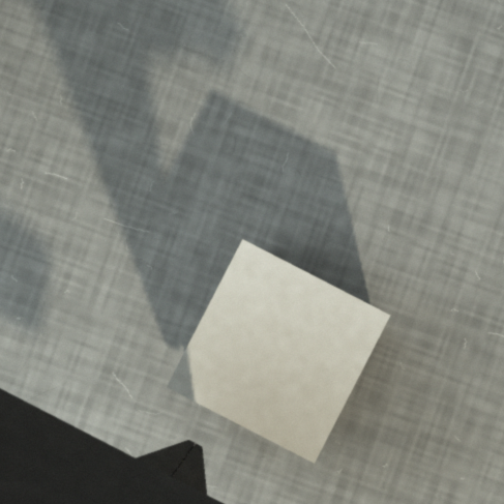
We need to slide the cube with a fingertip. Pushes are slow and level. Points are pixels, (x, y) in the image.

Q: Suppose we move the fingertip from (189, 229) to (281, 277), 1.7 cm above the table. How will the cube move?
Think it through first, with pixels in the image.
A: In the image, it goes mostly right.
The center of mass is at (279, 346).
The push's line passes above the center of mass.
Pushing right, above the center of mass, turns it clockwise.
Answer: It slides, and turns clockwise by about 25° (seen from above).
